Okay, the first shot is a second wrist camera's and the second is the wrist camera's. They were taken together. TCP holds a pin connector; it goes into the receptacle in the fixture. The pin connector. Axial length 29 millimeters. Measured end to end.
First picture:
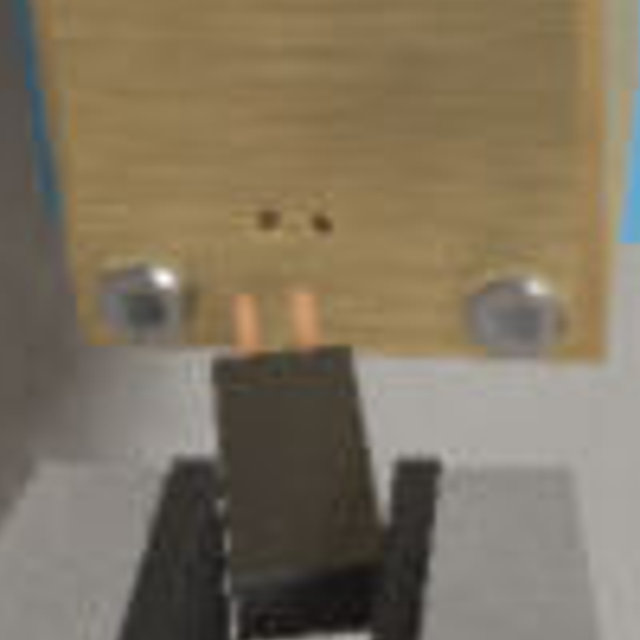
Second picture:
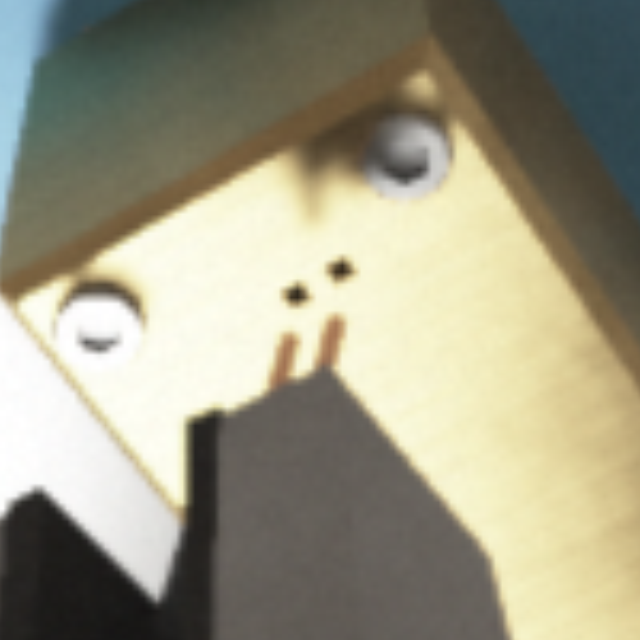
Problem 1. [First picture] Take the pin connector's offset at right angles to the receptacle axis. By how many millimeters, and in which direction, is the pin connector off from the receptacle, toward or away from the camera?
0.9 mm away from the camera
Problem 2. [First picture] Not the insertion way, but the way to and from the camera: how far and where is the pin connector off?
0.9 mm too far from the camera
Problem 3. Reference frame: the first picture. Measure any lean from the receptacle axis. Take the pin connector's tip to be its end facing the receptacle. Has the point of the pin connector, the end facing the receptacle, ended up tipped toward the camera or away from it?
Away from it
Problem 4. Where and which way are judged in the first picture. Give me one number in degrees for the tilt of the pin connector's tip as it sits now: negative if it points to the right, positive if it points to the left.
+13°
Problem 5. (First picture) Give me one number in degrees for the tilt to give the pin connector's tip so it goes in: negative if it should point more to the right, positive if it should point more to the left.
-13°
